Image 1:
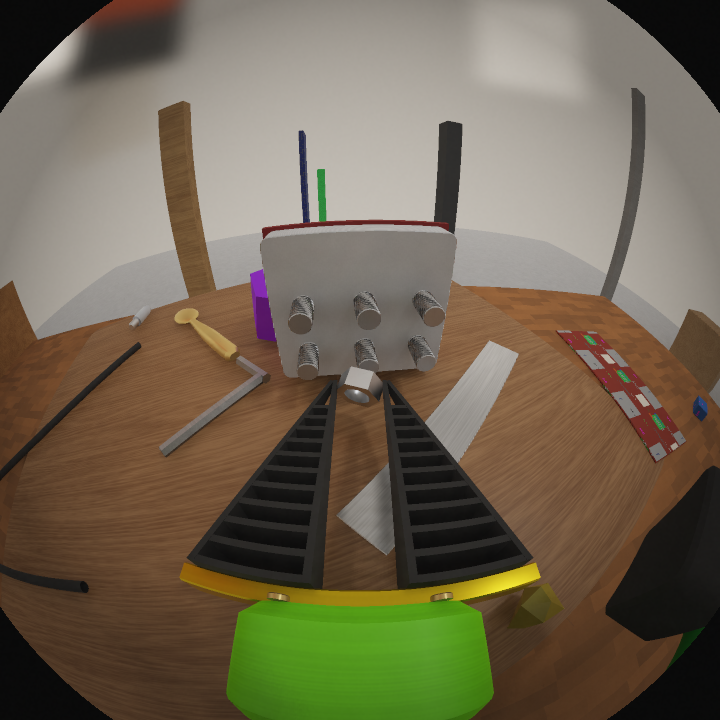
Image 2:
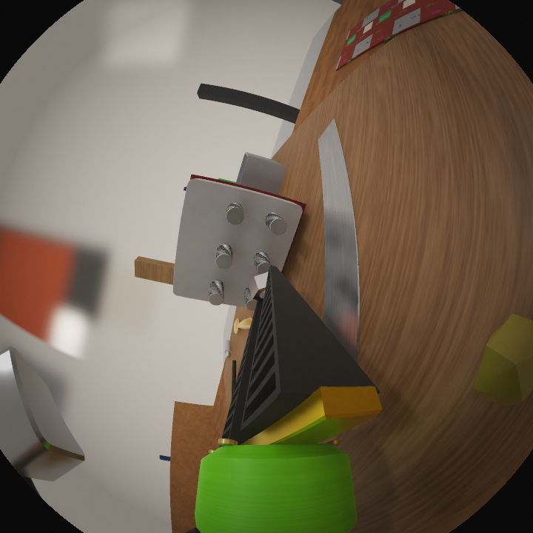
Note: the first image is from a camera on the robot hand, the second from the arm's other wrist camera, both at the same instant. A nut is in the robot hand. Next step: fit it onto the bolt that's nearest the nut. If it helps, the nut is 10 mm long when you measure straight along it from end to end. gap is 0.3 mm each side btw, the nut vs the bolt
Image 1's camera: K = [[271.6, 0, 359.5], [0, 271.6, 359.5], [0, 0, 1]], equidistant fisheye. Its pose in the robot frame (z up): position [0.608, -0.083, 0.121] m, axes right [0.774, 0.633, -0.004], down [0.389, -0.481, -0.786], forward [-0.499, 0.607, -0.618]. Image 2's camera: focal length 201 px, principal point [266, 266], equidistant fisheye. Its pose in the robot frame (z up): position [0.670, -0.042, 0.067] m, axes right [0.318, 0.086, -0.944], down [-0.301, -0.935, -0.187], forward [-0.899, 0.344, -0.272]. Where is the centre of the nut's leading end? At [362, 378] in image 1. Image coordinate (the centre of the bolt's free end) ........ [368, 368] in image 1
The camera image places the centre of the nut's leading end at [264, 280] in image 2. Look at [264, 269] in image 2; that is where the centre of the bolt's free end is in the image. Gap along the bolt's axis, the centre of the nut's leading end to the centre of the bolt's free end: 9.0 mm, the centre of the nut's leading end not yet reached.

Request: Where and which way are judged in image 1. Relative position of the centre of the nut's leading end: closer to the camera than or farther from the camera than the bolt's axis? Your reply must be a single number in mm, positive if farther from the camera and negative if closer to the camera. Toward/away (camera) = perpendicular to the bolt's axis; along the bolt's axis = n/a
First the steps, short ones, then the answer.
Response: Image 1: leading end at [362, 378], bolt at [368, 368]
Image 2: leading end at [264, 280], bolt at [264, 269]
Let g be the gap along the axis, d the offset away from image 1's camera, and s the offset to the right in image 1
s ≈ -3.9 mm
In image 1 it looks 4.7 mm out along the axis: 0.65 g + 0.76 d + 0.02 s = 4.7
In image 2 it looks -3.0 mm across the axis (right is positive): 0.91 d + 0.42 s = -3.0
Solving: g = 9.1 mm, d = -1.5 mm
Final answer: -1.5
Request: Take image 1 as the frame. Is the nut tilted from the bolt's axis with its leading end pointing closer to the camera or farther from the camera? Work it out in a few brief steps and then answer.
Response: Leading end at [362, 378]
10 mm back along its center line: [357, 396]
If it were straight, that would be at [365, 393]
The difference has a component of 3.3 px farther from the camera
At about 1.46 px/mm, that's 3.3 / 1.46 = 2.3 mm
Its back end leans asin(2.3 / 10) = 13° that way, so its leading end points closer to the camera
Final answer: Closer
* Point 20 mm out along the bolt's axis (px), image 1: [373, 395]
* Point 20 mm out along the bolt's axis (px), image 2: [269, 284]
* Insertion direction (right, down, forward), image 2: [-0.17, -0.44, 0.88]
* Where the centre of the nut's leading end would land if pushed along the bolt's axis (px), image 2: [262, 274]
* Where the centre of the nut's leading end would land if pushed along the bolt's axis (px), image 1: [360, 367]
